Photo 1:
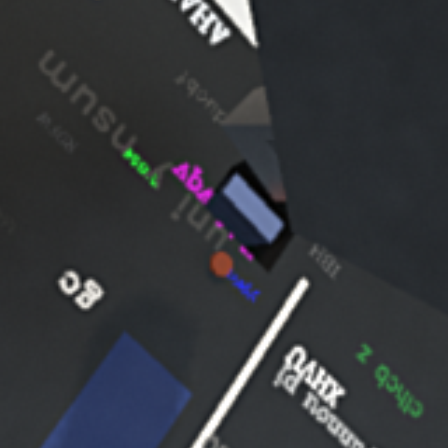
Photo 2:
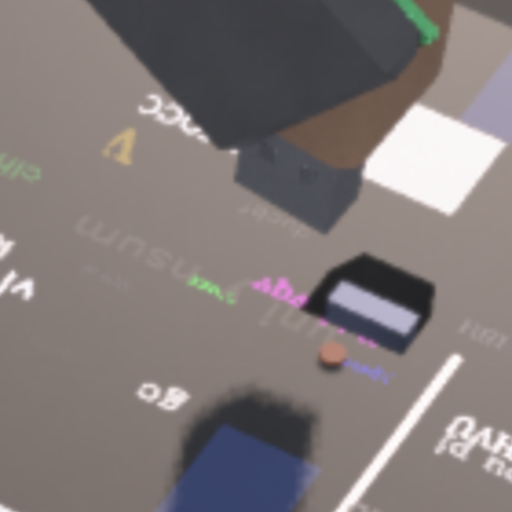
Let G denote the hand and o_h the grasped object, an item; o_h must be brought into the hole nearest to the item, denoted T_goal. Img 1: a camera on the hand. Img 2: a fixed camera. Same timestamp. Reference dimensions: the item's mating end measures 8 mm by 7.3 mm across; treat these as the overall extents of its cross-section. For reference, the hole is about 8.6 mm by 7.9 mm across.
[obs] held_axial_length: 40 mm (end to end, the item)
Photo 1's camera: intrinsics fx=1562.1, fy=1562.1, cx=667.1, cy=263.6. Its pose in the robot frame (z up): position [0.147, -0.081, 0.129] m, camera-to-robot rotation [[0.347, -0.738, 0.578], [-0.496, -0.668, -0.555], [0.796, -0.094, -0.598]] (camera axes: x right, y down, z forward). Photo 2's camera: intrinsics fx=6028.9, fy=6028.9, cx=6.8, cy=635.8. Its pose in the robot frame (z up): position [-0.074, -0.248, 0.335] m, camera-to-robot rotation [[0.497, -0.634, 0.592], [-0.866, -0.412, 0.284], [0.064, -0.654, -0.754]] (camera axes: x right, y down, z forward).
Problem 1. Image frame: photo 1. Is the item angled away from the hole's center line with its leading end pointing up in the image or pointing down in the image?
Up

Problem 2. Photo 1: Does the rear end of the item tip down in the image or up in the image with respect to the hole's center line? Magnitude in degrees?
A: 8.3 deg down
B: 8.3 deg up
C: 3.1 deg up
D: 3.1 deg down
A

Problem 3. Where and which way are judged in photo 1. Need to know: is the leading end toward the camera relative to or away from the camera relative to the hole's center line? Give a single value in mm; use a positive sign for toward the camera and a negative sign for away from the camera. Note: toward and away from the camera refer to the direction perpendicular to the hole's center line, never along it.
3.7
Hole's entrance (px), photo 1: (259, 207)
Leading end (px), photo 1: (274, 133)
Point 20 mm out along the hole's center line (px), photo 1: (420, 178)
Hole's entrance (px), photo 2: (375, 300)
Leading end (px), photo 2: (306, 178)
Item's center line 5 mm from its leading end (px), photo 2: (314, 137)
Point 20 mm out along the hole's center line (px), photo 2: (406, 103)
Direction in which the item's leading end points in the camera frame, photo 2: [-0.06, 0.53, 0.85]
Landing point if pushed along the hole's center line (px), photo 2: (295, 259)
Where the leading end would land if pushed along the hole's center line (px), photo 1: (209, 148)
